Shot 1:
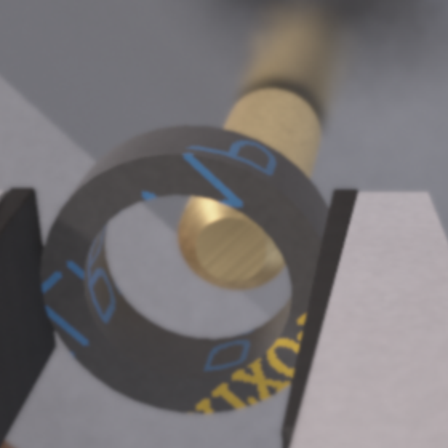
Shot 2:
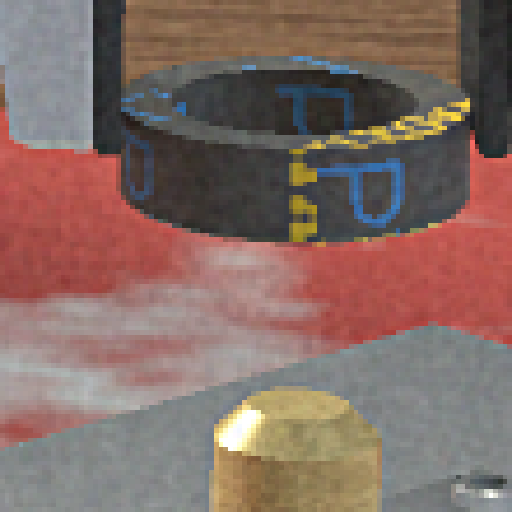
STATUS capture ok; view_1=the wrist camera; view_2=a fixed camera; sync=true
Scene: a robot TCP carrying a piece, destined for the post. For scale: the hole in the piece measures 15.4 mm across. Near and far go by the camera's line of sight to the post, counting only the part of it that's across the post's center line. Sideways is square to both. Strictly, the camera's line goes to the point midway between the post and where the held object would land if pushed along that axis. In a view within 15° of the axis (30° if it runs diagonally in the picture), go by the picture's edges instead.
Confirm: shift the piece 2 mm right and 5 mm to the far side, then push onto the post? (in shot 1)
Yes. It's already straight, so go ahead.
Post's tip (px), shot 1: (231,249)
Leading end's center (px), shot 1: (203,253)
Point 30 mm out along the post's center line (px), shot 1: (159,445)
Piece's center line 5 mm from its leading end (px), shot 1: (191,282)
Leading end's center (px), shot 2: (293,195)
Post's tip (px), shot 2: (296,404)
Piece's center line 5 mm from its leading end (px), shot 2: (293,119)
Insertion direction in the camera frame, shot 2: [0.04, 0.98, 0.18]
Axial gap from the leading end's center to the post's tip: 12 mm
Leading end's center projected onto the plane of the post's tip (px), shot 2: (292,376)
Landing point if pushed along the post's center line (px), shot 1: (228,192)
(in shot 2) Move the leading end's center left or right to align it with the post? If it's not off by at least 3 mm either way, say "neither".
neither
